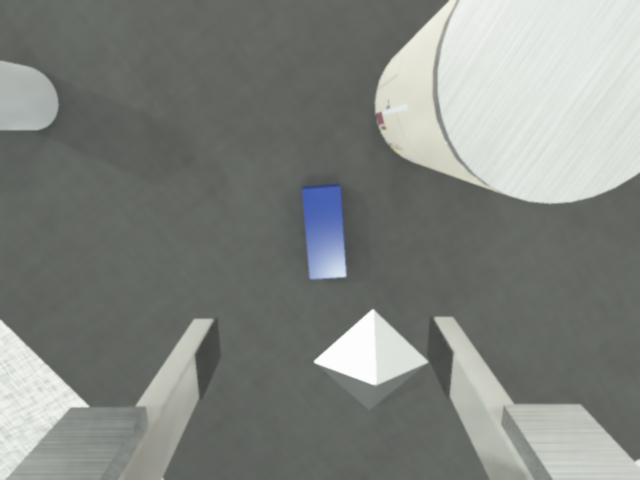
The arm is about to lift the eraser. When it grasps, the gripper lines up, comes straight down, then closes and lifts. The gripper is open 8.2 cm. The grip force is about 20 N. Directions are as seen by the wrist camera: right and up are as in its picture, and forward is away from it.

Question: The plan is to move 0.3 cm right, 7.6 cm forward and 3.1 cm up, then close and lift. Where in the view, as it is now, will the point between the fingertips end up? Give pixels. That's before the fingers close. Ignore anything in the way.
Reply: [327, 251]

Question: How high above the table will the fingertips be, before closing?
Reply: 0.6 cm

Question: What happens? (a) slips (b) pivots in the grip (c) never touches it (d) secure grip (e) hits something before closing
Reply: d

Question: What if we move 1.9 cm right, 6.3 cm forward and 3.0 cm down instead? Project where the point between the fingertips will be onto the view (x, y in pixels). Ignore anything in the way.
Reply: [356, 363]

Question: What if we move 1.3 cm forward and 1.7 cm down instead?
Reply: [323, 369]

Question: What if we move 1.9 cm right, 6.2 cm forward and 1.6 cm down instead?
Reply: [357, 338]

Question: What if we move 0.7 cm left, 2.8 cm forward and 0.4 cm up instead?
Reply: [308, 313]

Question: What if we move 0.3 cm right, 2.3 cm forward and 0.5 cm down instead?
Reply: [330, 335]

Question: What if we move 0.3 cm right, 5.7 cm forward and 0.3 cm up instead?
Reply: [329, 304]

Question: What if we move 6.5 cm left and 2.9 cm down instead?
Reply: [157, 410]

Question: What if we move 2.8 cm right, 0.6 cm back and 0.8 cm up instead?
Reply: [397, 318]
